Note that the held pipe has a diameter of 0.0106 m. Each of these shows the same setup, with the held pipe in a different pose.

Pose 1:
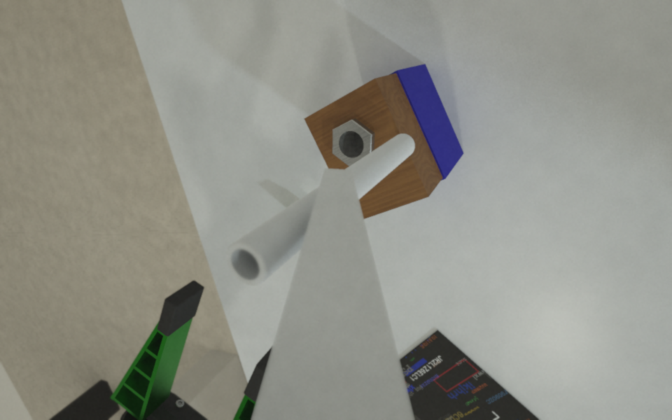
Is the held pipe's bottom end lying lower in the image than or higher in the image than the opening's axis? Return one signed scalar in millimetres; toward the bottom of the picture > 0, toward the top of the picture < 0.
-3.5
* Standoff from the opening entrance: 3.8 mm

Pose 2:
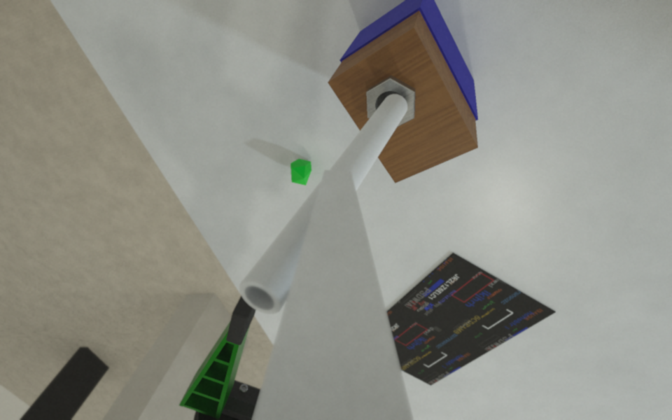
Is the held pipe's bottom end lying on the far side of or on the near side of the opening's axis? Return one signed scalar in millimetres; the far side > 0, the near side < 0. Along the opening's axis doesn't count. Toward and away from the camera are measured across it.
-2.0
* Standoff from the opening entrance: 3.5 mm

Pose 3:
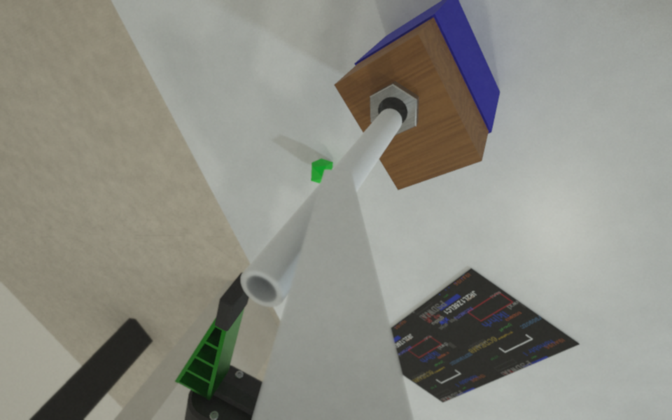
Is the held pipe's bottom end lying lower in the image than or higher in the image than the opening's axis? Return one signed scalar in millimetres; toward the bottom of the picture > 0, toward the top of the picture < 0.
3.7
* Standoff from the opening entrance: 1.3 mm

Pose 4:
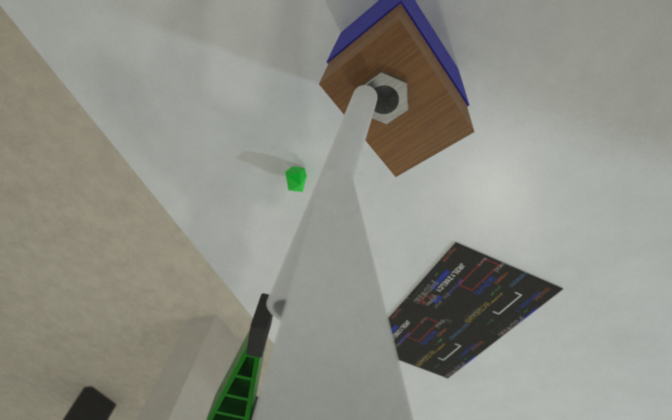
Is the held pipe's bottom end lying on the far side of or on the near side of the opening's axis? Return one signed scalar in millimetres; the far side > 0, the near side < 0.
-1.6
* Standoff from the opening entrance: 3.6 mm

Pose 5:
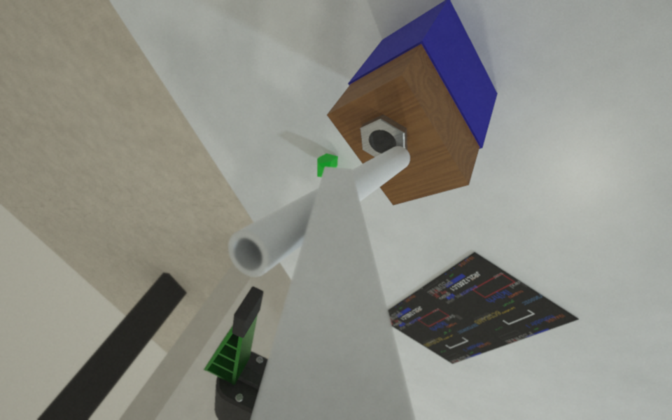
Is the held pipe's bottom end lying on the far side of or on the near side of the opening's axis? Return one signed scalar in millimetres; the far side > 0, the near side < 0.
1.2
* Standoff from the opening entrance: 3.2 mm

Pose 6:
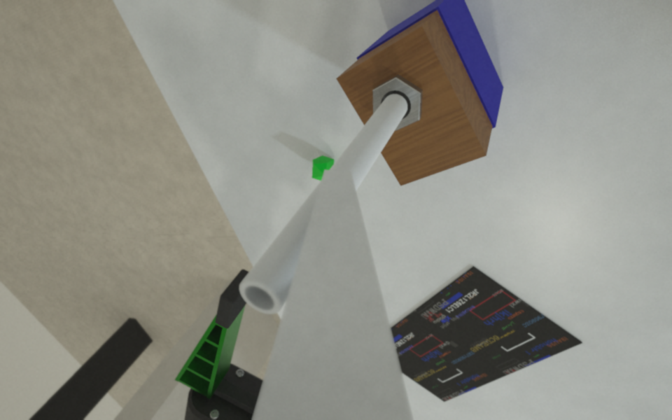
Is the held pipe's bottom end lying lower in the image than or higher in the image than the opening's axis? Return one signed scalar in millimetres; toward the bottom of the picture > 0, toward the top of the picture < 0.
0.0
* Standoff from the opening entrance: 0.6 mm

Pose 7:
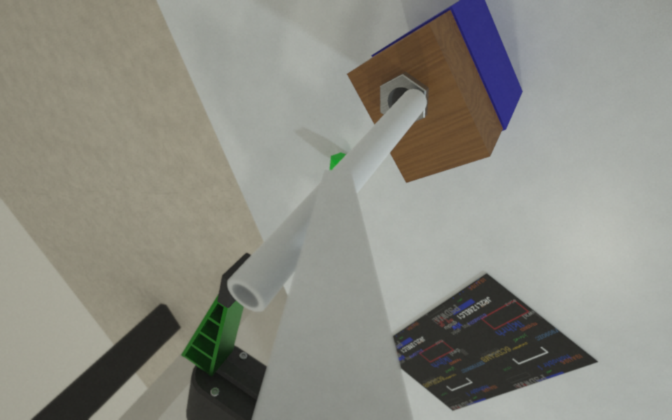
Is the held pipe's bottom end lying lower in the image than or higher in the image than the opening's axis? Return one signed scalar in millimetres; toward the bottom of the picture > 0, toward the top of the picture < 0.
-3.4
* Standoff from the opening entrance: 4.8 mm
